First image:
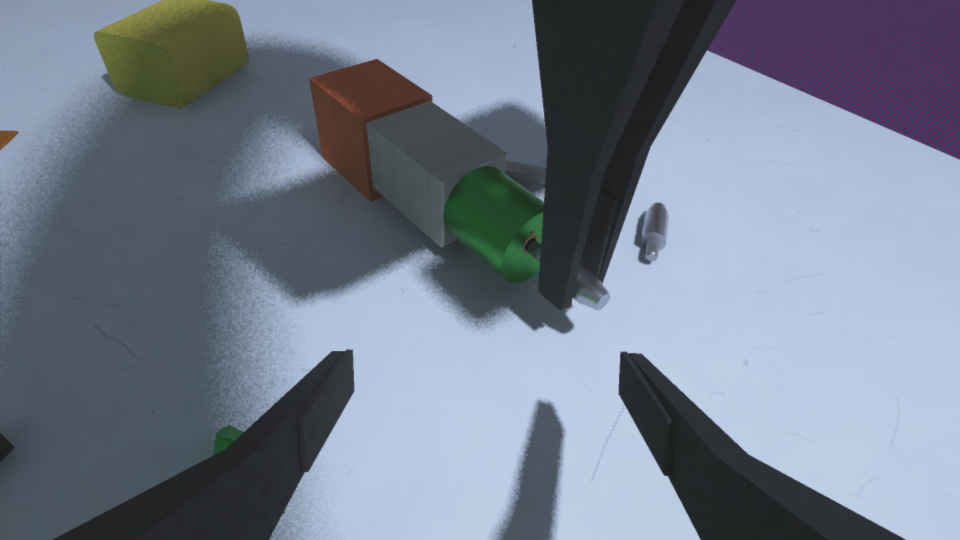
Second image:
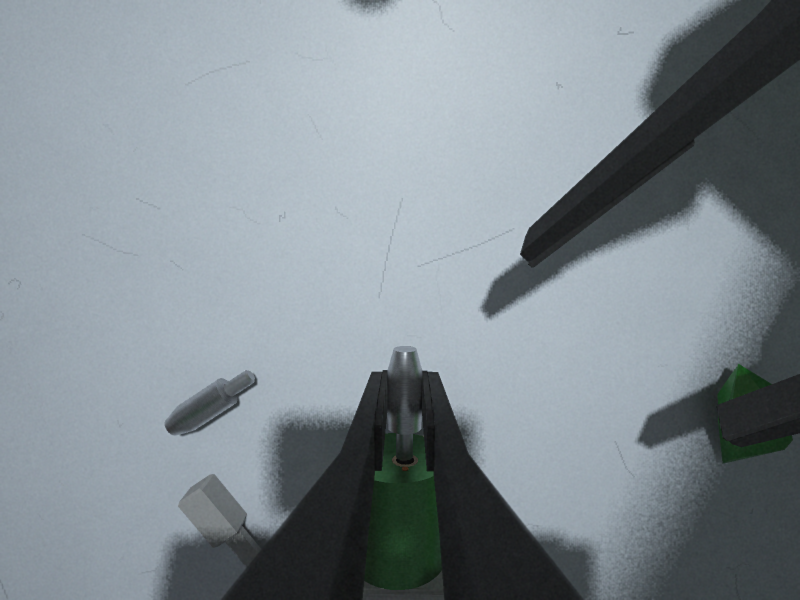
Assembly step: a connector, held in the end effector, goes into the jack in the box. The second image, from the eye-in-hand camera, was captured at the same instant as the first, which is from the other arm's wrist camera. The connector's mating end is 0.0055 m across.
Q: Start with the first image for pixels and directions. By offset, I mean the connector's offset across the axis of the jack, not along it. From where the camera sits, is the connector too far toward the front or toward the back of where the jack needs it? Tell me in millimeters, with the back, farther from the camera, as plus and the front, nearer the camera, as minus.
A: +1 mm
